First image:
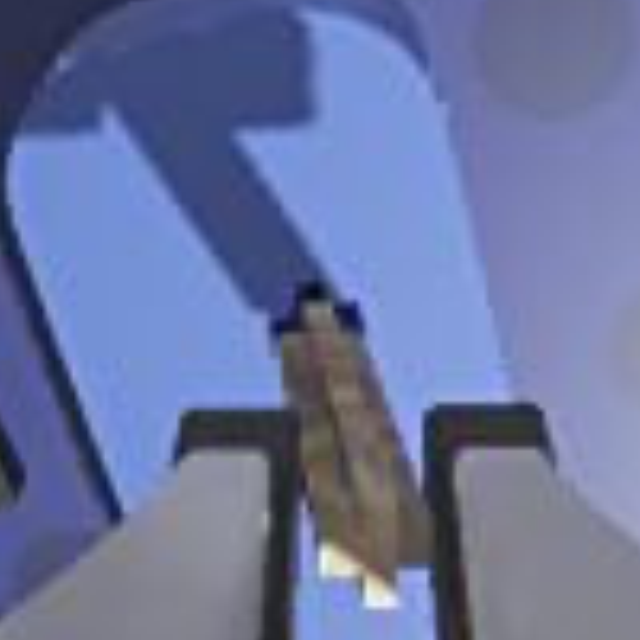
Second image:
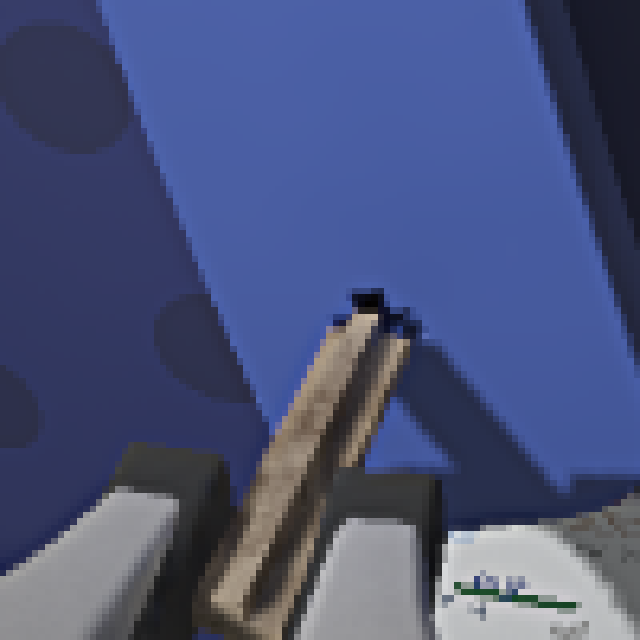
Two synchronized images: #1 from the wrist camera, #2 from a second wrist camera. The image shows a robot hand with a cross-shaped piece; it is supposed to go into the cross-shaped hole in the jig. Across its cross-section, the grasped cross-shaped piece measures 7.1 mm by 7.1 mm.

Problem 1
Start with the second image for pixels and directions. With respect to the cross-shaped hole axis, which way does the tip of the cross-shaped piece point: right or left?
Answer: right
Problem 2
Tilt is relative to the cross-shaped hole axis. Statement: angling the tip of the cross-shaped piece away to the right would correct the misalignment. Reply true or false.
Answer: false
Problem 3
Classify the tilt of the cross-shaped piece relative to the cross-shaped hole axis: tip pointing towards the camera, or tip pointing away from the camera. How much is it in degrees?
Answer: 6.3° towards
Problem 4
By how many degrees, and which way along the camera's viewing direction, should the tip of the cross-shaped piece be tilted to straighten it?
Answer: 6.3° away from the camera
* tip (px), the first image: (319, 344)
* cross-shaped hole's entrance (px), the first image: (315, 329)
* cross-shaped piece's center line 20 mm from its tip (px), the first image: (348, 448)
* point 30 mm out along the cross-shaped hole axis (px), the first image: (309, 527)
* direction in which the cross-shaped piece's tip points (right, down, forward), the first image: [-0.14, -0.30, 0.94]
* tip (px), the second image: (369, 342)
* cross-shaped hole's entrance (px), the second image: (378, 326)
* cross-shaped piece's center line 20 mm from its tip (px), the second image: (299, 493)
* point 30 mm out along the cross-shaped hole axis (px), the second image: (312, 545)
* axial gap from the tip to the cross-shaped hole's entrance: 0.003 m
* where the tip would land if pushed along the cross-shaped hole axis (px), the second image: (374, 325)
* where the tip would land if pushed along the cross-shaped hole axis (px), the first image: (319, 330)
